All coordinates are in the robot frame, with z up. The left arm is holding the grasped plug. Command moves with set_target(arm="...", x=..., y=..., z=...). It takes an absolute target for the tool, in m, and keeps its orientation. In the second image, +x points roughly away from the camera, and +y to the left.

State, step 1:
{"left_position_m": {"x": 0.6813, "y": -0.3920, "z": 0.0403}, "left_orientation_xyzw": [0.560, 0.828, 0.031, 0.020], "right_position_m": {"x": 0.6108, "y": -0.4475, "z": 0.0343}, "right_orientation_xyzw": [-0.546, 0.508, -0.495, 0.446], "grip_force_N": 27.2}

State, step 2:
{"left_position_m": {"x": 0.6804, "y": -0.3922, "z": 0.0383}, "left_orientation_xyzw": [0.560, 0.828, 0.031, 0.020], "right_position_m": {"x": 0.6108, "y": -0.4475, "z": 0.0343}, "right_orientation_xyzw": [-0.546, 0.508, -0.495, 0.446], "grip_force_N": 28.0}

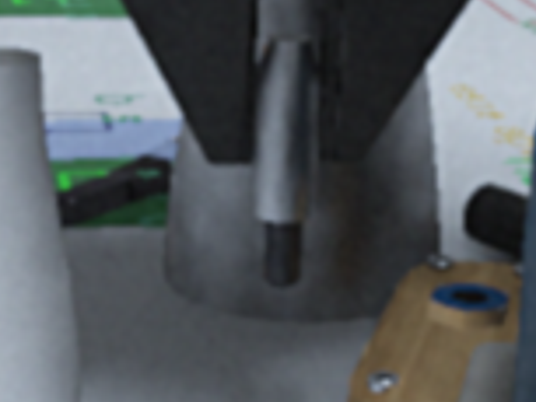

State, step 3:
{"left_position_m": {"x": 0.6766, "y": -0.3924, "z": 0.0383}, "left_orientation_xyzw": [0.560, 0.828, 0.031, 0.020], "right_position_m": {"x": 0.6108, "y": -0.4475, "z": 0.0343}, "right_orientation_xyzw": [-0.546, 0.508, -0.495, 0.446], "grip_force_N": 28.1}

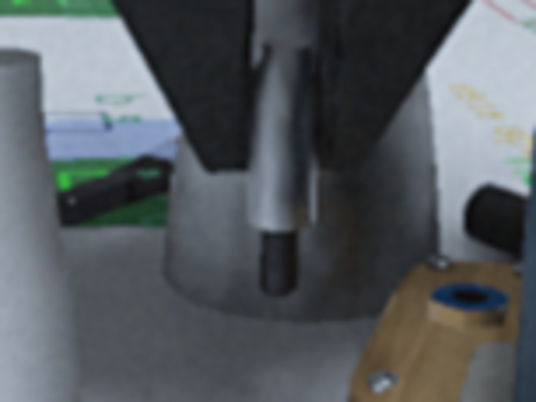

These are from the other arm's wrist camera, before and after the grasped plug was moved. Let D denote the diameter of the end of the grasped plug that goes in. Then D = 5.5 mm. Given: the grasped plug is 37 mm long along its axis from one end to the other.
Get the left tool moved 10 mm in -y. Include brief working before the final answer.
Now at {"x": 0.6766, "y": -0.3924, "z": 0.0383}
Move by {"x": 0.0000, "y": -0.0100, "z": 0.0000}
x: 0.6766 + 0.0000 = 0.6766
y: -0.3924 - 0.0100 = -0.4024
z: 0.0383 + 0.0000 = 0.0383
So: set_target(arm="left", x=0.6766, y=-0.4024, z=0.0383)
